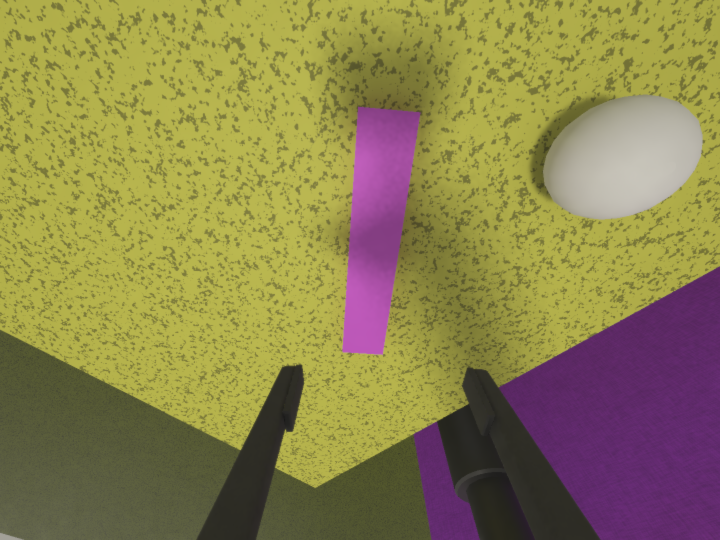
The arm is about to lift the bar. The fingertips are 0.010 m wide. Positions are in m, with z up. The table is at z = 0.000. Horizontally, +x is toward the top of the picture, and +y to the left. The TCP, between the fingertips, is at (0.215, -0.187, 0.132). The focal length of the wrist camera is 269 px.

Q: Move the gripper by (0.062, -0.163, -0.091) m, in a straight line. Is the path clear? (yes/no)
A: no

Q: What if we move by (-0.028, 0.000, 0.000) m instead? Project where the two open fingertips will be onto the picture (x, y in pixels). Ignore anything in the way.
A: (309, 420) and (452, 423)

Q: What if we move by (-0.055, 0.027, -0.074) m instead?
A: (292, 346) and (377, 348)
